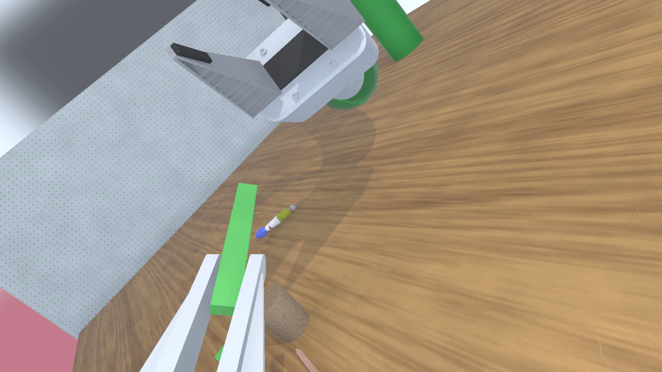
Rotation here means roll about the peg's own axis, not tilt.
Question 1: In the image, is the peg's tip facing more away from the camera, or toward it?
Away
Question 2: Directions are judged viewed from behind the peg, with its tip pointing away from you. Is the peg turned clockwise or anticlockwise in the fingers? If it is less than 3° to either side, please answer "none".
Clockwise
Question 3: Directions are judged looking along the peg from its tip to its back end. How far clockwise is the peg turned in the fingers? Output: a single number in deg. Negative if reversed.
-12
